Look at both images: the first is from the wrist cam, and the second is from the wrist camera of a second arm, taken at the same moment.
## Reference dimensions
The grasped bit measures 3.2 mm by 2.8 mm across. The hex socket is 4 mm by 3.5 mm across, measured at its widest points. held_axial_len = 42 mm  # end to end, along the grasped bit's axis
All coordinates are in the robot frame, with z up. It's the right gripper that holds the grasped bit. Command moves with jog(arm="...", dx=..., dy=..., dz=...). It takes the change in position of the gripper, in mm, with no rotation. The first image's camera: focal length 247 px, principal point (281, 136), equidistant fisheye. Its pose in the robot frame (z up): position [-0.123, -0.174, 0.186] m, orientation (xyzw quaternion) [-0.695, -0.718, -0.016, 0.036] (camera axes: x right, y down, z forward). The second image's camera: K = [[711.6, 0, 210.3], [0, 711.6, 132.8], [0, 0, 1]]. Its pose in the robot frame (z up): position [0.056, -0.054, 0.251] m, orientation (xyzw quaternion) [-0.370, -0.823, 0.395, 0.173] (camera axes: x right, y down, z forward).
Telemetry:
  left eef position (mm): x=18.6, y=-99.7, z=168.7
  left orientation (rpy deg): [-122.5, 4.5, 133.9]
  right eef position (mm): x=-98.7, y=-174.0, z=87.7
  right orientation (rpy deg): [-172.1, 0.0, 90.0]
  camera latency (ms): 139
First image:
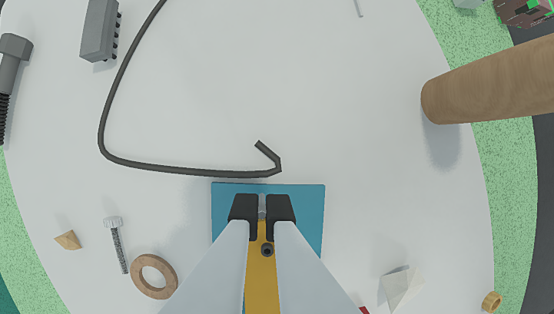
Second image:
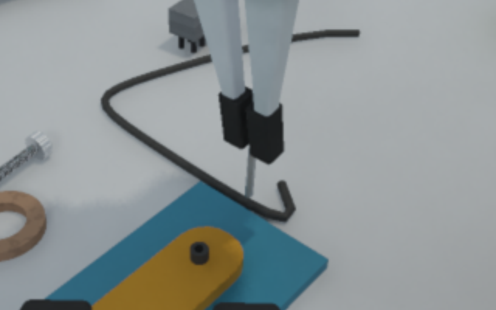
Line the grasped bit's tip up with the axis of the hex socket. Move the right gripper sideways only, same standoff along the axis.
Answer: jog(arm="right", dx=31.2, dy=3.3, dz=0.0)

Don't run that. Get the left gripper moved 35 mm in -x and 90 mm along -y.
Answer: jog(arm="left", dx=-35.0, dy=-90.0, dz=0.0)
